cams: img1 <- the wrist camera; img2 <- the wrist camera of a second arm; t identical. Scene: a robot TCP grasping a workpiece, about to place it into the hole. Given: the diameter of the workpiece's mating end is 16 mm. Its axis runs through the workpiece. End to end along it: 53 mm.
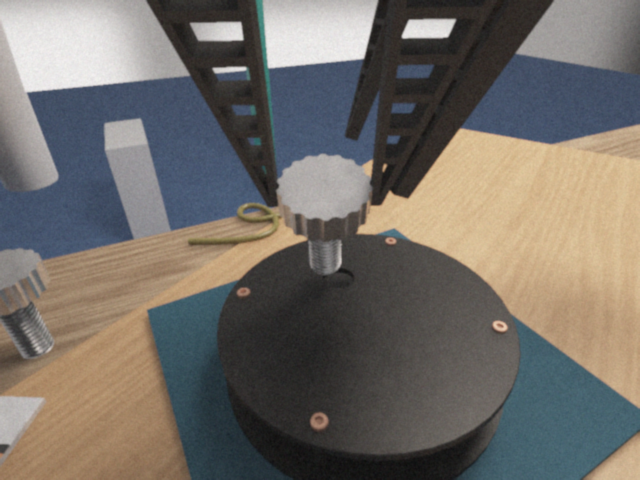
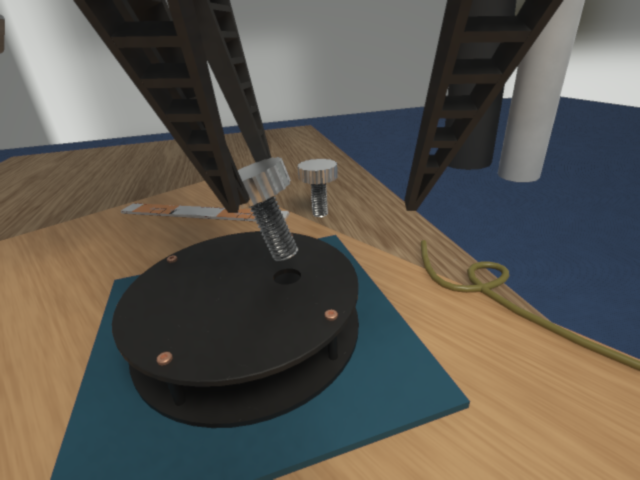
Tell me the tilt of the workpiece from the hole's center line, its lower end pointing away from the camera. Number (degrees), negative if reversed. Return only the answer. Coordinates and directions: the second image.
-6
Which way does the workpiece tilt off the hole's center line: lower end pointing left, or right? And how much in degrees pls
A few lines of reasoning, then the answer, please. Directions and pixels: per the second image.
Lower end at (286, 254)
50 mm back along its center line: (250, 176)
If it were straight, that would be at (276, 172)
The difference has a component of 26.7 px left
At about 1.9 px/mm, that's 26.7 / 1.9 = 14.1 mm
Its upper end leans asin(14.1 / 50) = 16° that way, so its lower end points right
Final answer: 16° right
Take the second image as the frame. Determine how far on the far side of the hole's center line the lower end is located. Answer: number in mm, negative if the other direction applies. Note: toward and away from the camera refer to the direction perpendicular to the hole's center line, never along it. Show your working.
The second image: lower end at (286, 254), hole at (287, 276)
The first image: lower end at (325, 262), hole at (338, 277)
Let g be the gap along the axis, d the offset away from the second image's camera, and s the offset to the right in the second image
s ≈ 0.8 mm
In the second image it looks 12.9 mm out along the axis: 0.83 g + 0.56 d = 12.9
In the first image it looks -6.7 mm across the axis (right is positive): -0.93 d - 0.37 s = -6.7
Solving: g = 10.9 mm, d = 6.9 mm
Final answer: 6.9
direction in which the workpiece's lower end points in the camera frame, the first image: [0.01, 0.64, 0.77]
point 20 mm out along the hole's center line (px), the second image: (283, 246)
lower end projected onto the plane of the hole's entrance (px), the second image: (287, 269)
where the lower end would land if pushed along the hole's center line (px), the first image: (325, 279)
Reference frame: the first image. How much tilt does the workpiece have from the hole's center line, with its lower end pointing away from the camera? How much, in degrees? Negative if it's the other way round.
17
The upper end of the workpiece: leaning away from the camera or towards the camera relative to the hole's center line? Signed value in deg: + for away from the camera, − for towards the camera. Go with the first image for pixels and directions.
-17
